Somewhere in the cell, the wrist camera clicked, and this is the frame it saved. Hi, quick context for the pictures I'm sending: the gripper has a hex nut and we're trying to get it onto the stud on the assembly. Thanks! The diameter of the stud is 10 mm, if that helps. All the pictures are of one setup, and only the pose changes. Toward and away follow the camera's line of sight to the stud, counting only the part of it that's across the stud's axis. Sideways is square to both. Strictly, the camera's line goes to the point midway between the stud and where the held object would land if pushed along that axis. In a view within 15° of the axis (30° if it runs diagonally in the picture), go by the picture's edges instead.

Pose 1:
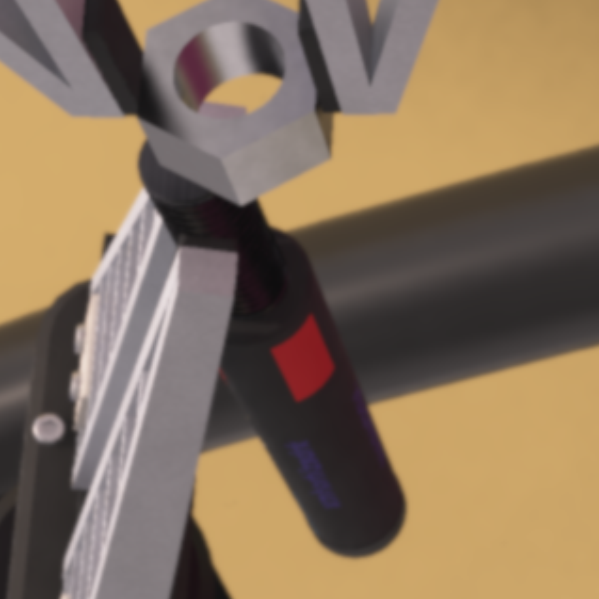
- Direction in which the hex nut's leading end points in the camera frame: [0.10, 0.42, 0.90]

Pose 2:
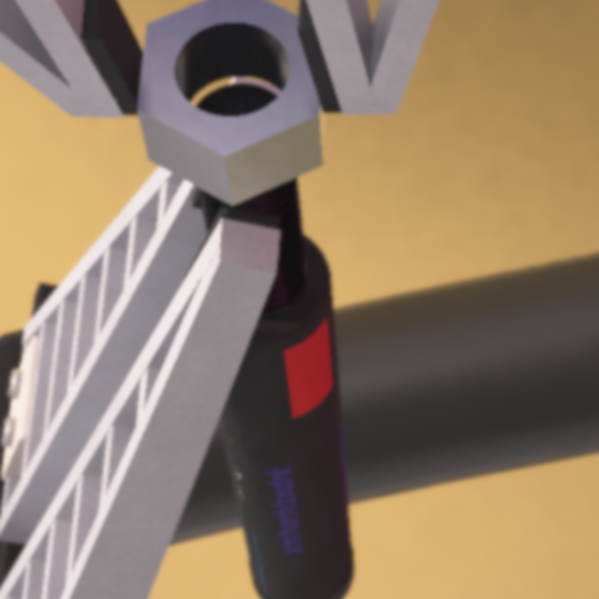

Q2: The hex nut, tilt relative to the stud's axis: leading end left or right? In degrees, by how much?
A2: 0°

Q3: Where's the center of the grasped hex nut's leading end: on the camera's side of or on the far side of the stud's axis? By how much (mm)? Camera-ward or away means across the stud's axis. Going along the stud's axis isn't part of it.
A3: 0.0 mm
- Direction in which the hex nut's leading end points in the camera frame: [-0.04, 0.45, 0.89]

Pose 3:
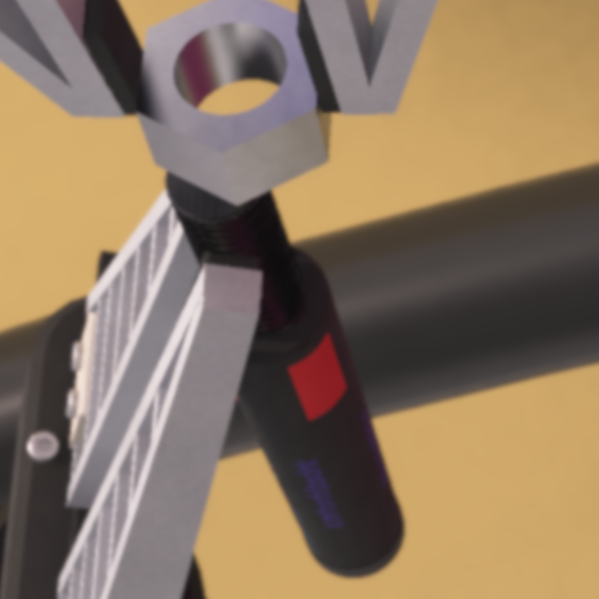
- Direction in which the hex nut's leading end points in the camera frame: [0.06, 0.48, 0.88]

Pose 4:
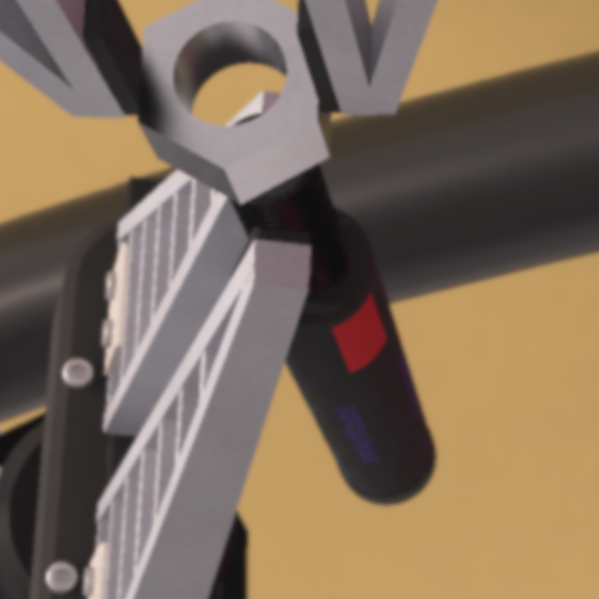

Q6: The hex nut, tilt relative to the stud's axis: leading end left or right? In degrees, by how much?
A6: 0°

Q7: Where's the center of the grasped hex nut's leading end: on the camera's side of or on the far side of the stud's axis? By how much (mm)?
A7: 0.0 mm
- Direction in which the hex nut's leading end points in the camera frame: [0.05, 0.30, 0.95]

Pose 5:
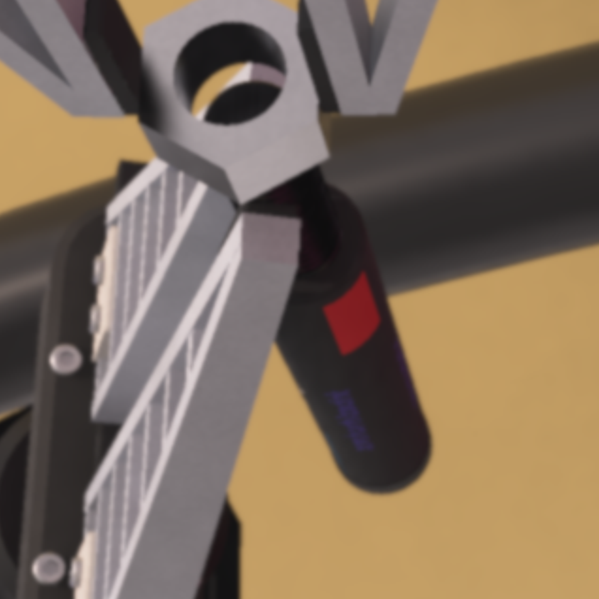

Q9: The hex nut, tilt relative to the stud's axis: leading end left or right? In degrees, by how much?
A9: 0°

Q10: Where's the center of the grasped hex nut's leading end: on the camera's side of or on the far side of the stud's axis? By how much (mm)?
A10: Far side, 0.1 mm
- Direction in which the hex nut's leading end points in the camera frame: [0.05, 0.30, 0.95]

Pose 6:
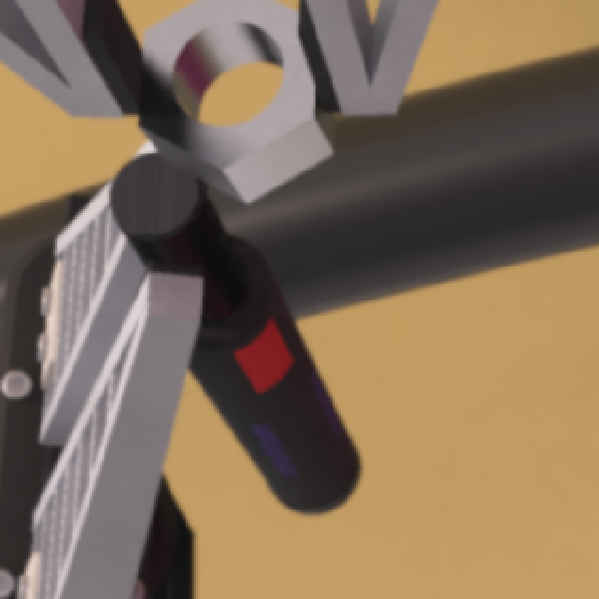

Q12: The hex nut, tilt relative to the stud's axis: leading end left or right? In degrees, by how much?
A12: Right, 5°
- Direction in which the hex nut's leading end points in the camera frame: [0.14, 0.28, 0.95]

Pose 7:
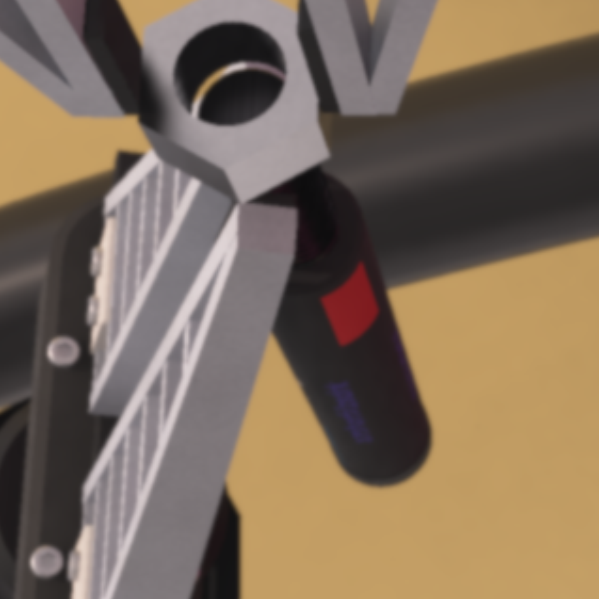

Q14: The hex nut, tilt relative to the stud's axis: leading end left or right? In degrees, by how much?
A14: 0°

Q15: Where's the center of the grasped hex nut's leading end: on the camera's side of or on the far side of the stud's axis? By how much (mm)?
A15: 0.0 mm
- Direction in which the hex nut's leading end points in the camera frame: [0.05, 0.29, 0.96]

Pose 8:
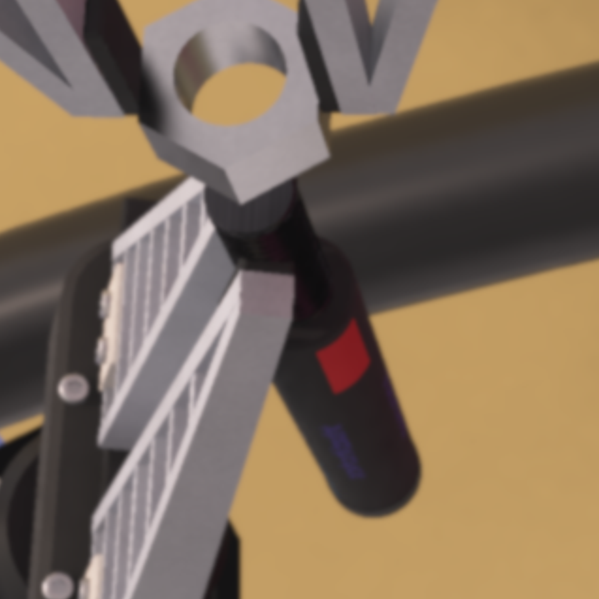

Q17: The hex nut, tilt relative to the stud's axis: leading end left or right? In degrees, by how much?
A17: 0°

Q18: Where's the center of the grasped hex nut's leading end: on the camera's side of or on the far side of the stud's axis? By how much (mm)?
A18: Camera's side, 1.3 mm
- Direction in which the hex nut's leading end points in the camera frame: [0.05, 0.29, 0.95]
